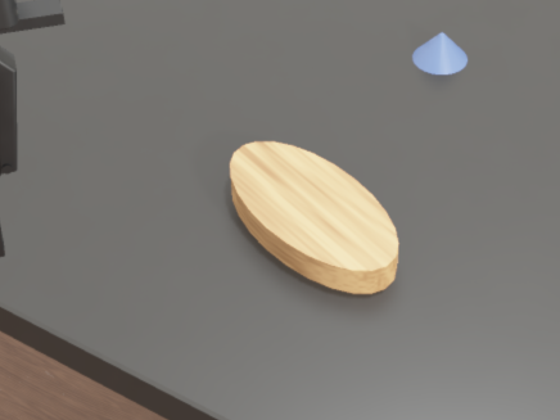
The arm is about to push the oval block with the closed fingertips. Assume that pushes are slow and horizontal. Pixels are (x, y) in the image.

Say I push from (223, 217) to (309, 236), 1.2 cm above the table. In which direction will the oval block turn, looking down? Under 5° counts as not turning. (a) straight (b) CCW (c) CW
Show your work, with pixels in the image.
In the image, it goes mostly right.
The center of mass is at (311, 213).
The push's line passes below the center of mass.
Pushing right, below the center of mass, turns it counterclockwise.
Answer: b
